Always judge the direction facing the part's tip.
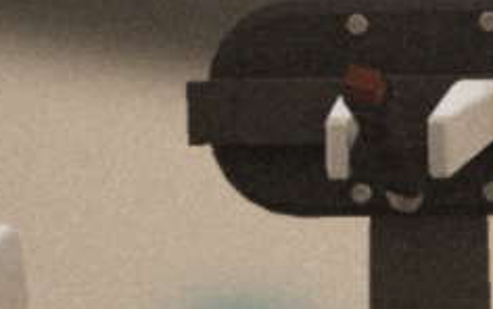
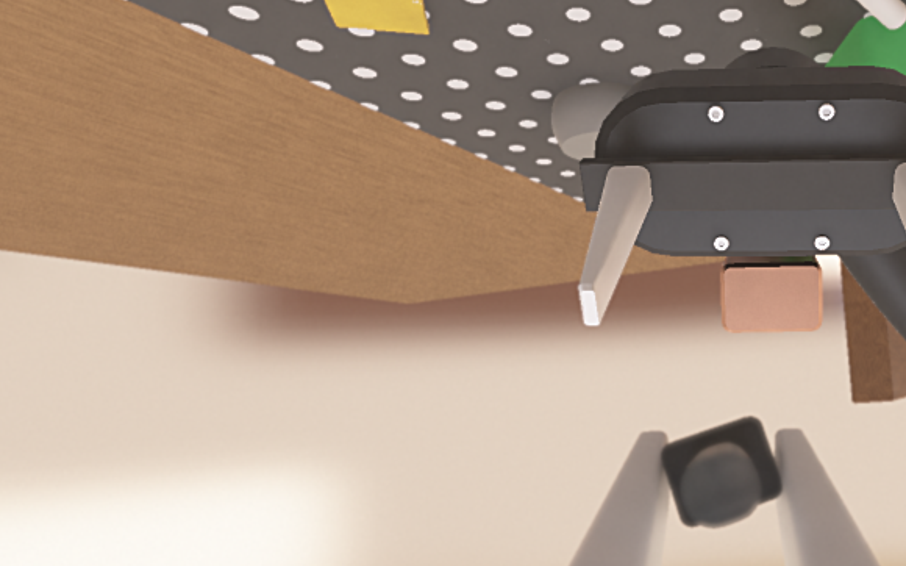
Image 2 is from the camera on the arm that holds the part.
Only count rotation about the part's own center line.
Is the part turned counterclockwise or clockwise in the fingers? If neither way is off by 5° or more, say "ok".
Clockwise

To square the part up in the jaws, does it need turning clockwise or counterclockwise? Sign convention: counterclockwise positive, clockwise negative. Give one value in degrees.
18

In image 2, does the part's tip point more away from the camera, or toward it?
Away
